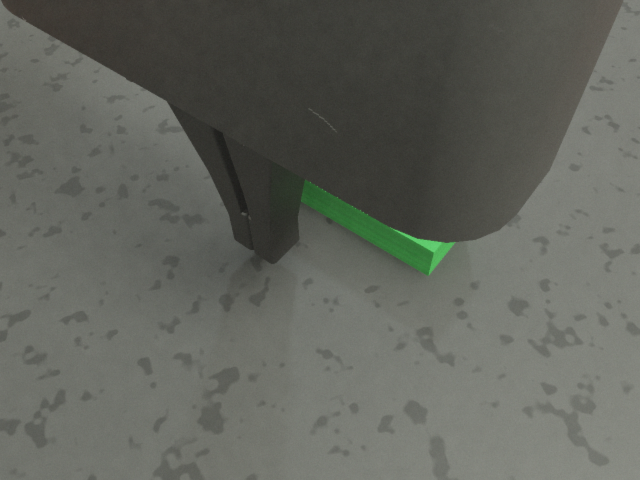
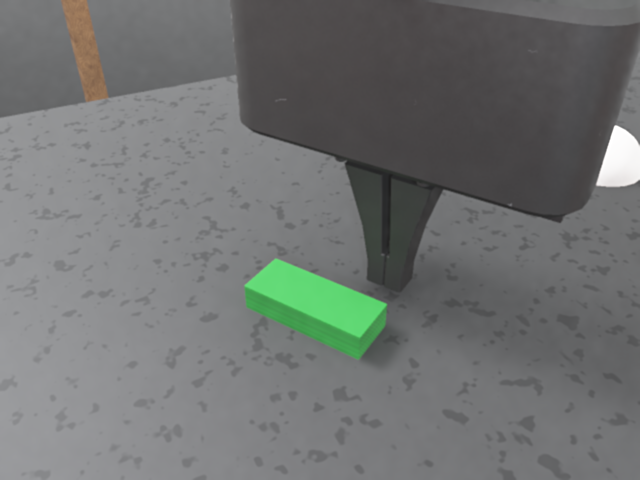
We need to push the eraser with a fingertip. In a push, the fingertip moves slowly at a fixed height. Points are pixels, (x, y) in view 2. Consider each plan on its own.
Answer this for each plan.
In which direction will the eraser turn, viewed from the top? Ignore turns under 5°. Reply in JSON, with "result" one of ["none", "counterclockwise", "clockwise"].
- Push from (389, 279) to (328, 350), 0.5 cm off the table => {"result": "clockwise"}
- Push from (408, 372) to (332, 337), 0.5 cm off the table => {"result": "clockwise"}
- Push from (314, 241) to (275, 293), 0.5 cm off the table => {"result": "counterclockwise"}
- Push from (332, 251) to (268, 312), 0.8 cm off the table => {"result": "counterclockwise"}
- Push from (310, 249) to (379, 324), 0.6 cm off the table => {"result": "clockwise"}
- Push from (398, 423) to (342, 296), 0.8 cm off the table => {"result": "counterclockwise"}
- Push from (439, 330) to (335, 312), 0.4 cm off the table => {"result": "none"}
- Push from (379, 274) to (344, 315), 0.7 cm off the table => {"result": "clockwise"}
